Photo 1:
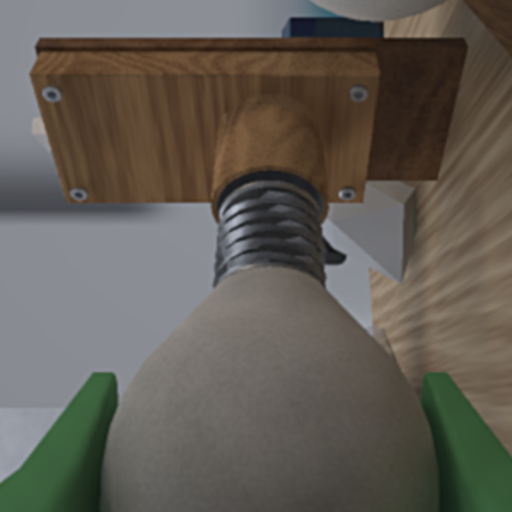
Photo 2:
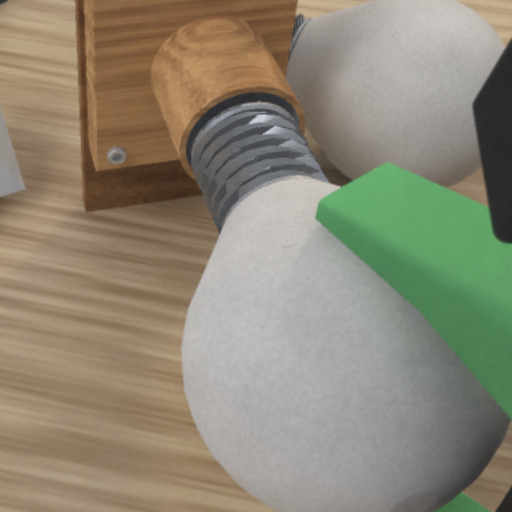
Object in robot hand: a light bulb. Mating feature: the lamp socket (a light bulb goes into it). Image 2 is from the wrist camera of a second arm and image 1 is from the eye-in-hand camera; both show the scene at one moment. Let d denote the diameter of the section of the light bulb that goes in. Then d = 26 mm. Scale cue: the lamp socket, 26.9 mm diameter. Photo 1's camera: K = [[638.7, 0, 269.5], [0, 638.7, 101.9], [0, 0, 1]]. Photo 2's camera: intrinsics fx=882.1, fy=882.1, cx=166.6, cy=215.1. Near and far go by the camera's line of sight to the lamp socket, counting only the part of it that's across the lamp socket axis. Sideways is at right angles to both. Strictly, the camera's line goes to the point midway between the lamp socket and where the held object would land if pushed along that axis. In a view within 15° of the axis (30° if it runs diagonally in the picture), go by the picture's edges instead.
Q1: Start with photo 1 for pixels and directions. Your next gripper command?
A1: It's lined up and straight, so slide it straight in.
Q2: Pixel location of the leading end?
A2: [270, 213]
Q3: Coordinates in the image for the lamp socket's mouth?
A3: [269, 208]
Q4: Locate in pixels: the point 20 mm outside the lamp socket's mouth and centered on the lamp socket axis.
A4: [269, 274]
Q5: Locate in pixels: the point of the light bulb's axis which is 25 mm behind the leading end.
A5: [269, 299]
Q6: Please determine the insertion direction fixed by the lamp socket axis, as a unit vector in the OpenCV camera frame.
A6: [0.00, -0.62, 0.78]
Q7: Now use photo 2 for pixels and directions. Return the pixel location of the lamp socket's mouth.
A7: [243, 140]
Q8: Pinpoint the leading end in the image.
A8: [243, 144]
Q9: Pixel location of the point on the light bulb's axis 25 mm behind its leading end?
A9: [280, 221]
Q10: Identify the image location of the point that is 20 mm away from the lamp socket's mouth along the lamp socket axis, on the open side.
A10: [271, 200]
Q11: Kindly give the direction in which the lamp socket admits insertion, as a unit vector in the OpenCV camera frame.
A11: [-0.24, -0.69, 0.68]
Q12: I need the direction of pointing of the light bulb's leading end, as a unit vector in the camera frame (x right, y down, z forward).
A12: [-0.24, -0.69, 0.68]
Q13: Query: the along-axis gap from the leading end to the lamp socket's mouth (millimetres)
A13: 1.5
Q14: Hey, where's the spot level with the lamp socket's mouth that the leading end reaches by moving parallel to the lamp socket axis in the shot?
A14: [241, 140]
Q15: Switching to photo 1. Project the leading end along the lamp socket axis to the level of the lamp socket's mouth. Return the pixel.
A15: [270, 209]
